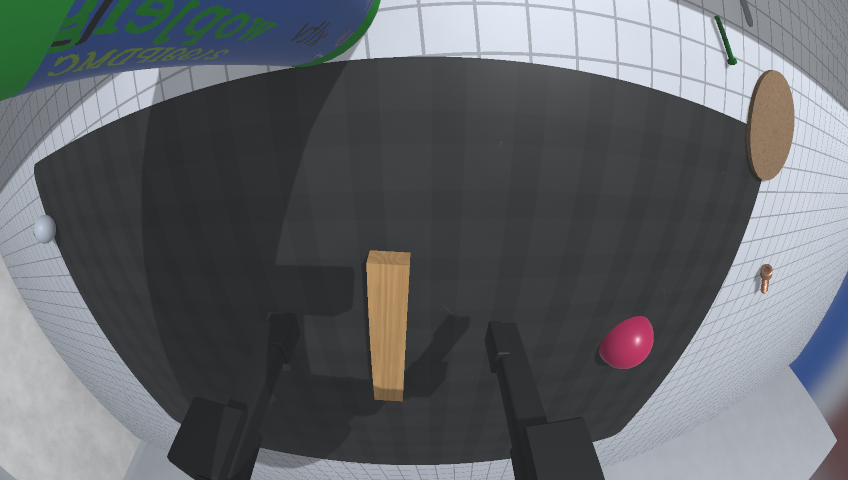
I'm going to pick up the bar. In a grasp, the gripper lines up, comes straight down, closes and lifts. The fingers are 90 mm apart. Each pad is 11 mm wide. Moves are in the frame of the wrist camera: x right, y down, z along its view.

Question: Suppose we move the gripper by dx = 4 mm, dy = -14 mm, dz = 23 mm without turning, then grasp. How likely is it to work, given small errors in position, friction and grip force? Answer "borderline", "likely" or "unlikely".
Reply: borderline

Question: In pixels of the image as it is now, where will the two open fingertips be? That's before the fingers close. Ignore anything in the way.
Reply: (320, 287) and (486, 292)
